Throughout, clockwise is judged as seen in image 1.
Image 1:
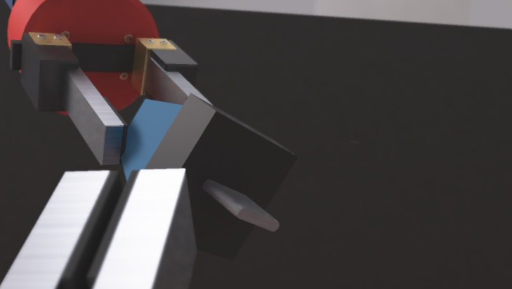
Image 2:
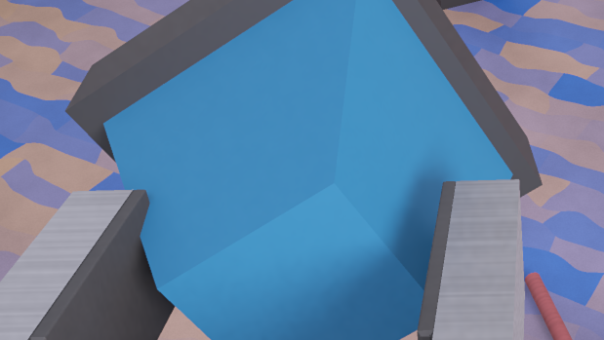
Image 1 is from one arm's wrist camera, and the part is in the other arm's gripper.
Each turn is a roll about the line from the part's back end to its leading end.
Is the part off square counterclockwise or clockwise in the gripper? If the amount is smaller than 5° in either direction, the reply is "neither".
clockwise
